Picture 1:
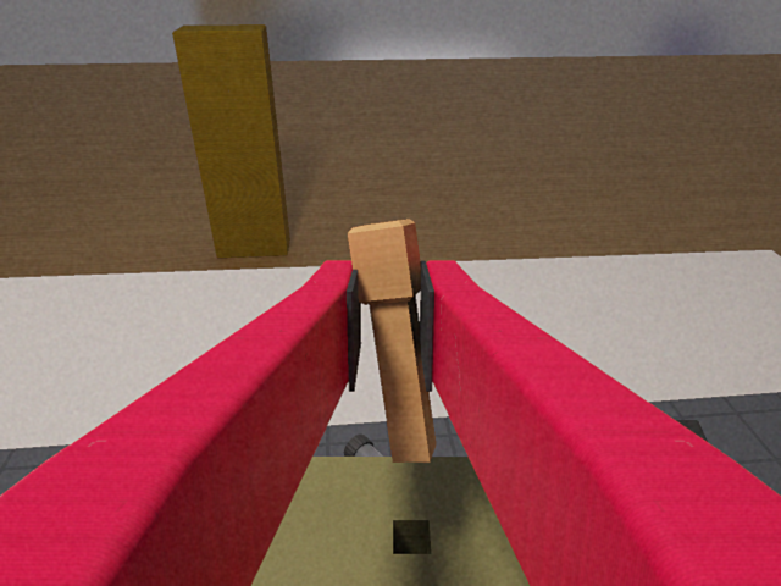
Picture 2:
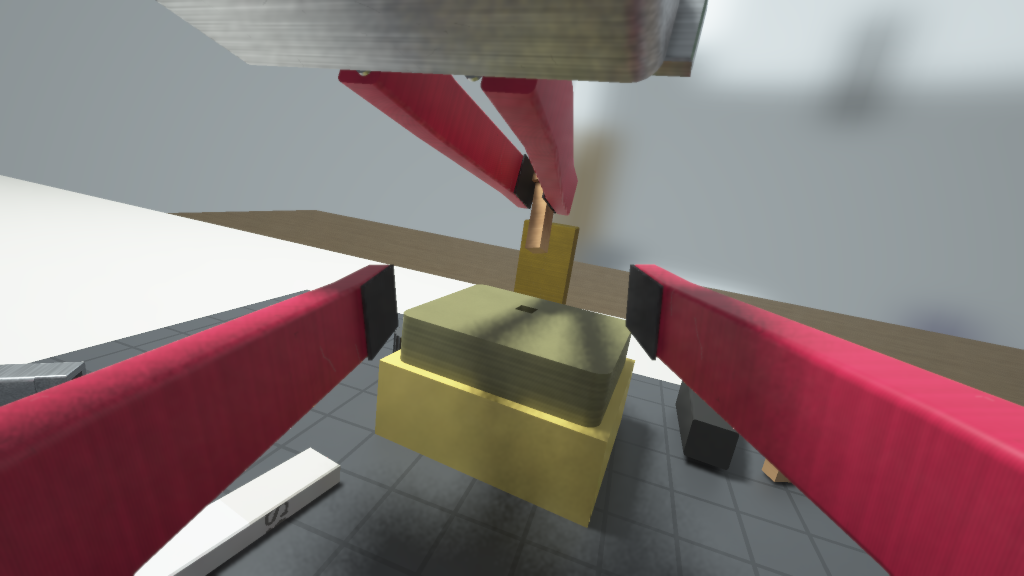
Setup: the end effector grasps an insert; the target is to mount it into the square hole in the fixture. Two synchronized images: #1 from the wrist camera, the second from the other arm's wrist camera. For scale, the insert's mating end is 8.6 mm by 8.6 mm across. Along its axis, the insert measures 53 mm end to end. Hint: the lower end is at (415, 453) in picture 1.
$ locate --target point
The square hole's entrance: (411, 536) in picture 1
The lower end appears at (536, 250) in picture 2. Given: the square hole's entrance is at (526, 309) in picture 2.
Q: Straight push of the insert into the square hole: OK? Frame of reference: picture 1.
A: Not yet. Tilt the insert's back end 10 degrees to the right and 24 degrees nearer to the camera, pivoting on its lower end. Roll it 13 degrees anticlockwise, as seen from its back end. Then slide it straight in.
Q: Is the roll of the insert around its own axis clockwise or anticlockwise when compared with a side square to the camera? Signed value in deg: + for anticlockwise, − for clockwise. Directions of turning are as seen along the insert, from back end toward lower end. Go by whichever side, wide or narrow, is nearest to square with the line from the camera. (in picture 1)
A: -16
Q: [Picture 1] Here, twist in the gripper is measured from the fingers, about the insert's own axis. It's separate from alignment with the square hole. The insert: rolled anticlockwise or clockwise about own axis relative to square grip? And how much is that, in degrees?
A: Clockwise, 15 degrees
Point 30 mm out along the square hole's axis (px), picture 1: (414, 460)
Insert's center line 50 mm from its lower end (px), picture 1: (383, 237)
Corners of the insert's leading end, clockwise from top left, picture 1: (401, 445), (436, 444), (429, 461), (392, 462)
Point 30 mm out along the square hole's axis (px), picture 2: (535, 254)
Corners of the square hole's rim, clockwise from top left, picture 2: (514, 308), (521, 304), (538, 309), (531, 313)
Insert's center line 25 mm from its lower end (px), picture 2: (543, 205)
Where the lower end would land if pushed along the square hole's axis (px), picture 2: (527, 309)
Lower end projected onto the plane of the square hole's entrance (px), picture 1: (412, 535)
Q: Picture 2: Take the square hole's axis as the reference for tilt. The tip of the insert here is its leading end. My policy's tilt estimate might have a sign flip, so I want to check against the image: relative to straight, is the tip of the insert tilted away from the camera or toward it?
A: The tip is tilted toward the camera.
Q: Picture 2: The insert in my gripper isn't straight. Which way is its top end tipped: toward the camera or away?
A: Away from the camera.
